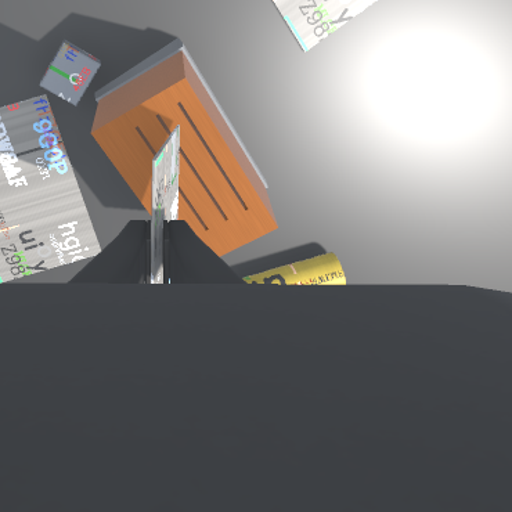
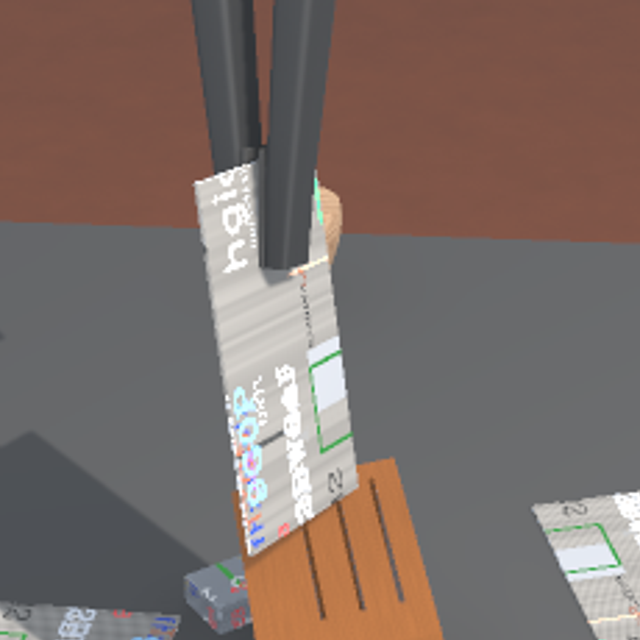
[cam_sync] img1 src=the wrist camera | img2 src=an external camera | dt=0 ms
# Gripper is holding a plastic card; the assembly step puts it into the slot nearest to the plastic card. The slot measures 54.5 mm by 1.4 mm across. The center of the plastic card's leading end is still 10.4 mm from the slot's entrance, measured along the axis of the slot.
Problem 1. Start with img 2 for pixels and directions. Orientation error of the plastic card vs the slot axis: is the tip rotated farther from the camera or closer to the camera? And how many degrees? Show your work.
If it were straight, the plastic card would be seen about 56° from end-on
It's seen about 74° from end-on
Its tail end leans 74 - 56 = 18° farther from the camera, so its tip points closer to the camera
Answer: closer, 18°
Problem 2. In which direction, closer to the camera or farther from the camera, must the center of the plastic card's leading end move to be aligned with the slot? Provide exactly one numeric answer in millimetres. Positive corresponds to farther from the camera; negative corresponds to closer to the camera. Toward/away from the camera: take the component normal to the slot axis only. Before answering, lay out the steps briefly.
Img 2: tip at (305, 520), slot at (310, 553)
Img 1: tip at (177, 195), slot at (173, 180)
Let g be the gap along the axis, d the offset away from img 2's camera, and s the offset to the right in img 2
s ≈ 0.7 mm
In img 2 it looks 7.9 mm out along the axis: 0.82 g + 0.57 d = 7.9
In img 1 it looks 5.6 mm out along the axis: 0.47 g - 0.77 d - 0.43 s = 5.6
Solving: g = 10.5 mm, d = -1.3 mm
Answer: 1.3
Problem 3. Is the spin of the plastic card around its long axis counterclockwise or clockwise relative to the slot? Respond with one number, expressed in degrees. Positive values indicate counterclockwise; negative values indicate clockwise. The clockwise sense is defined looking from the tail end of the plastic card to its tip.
-32
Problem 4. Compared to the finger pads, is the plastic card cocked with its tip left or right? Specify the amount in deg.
right, 6°
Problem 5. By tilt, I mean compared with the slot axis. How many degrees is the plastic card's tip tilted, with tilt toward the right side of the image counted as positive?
-4°
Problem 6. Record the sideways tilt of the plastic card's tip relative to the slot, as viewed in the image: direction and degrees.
Left, 4°
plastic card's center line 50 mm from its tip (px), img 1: (165, 230)
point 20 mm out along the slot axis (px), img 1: (174, 206)
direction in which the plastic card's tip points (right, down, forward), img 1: [0.11, -0.19, 0.98]
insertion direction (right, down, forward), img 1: [0.01, -0.47, 0.88]
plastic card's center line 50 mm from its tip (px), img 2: (277, 315)
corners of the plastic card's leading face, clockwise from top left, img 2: (251, 555), (353, 489), (356, 489), (254, 555)
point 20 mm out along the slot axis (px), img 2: (295, 485)
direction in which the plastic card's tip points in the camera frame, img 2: [0.11, 0.96, 0.26]
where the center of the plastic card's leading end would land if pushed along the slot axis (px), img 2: (313, 556)
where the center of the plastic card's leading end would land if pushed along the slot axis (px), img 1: (176, 182)
